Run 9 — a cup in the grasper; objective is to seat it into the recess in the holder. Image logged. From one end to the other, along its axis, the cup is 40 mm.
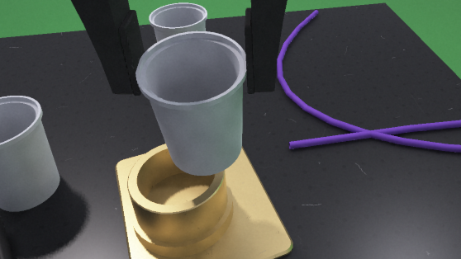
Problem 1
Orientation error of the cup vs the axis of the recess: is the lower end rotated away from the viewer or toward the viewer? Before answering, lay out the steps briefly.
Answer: Lower end at [206, 145]
30 mm back along its center line: [196, 88]
If it were straight, that would be at [197, 78]
The difference has a component of 8.0 px toward the viewer
At about 1.73 px/mm, that's 8.0 / 1.73 = 4.6 mm
Its back end leans asin(4.6 / 30) = 9° that way, so its lower end points away from the viewer
=> Away

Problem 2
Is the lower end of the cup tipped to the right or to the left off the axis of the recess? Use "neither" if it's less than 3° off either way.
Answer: neither

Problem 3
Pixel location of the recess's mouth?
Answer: [176, 173]

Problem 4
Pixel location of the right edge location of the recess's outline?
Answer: [215, 165]

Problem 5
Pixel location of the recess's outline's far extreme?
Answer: [173, 147]

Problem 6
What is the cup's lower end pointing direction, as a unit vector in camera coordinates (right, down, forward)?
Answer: [0.01, 0.73, 0.69]

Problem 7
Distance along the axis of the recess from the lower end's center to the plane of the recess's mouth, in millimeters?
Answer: 13.9 mm

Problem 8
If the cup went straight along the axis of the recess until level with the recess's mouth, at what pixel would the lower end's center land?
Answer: [209, 170]

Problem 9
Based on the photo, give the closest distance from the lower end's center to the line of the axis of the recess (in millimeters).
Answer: 12.8 mm
